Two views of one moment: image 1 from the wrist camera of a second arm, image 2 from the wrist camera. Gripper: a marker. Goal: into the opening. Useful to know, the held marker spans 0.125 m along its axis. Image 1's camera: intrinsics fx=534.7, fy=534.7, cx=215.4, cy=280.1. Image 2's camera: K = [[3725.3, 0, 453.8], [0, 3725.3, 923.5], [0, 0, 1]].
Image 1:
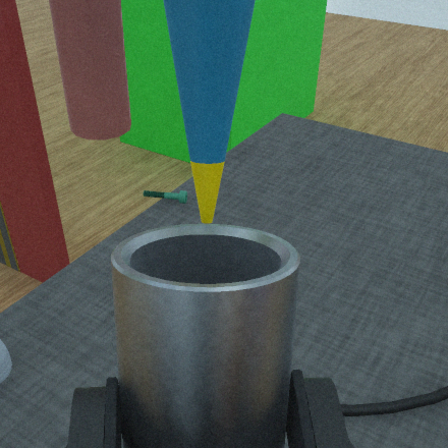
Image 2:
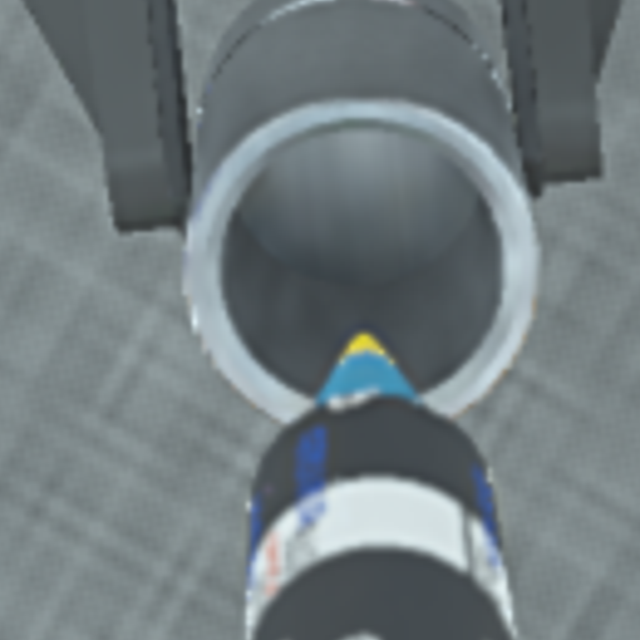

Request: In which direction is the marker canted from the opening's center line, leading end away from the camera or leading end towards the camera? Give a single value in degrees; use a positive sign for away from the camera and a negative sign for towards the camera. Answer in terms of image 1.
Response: 0
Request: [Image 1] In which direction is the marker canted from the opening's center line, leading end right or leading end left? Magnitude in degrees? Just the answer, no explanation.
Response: 0°
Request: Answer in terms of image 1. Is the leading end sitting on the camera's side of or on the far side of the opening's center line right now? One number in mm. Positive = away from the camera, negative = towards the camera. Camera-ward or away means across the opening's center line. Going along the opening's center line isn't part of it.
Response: 4.6
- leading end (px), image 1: (206, 221)
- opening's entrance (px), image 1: (205, 250)
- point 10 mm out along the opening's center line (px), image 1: (206, 181)
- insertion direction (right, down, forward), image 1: [-0.02, 0.92, 0.39]
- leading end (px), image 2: (363, 345)
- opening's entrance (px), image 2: (362, 275)
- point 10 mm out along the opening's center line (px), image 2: (364, 314)
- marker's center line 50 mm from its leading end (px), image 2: (376, 581)
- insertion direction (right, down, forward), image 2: [-0.04, -0.44, 0.90]
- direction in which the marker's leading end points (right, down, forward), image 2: [-0.04, -0.44, 0.90]
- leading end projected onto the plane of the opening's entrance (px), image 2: (363, 334)
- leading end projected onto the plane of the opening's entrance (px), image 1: (206, 240)
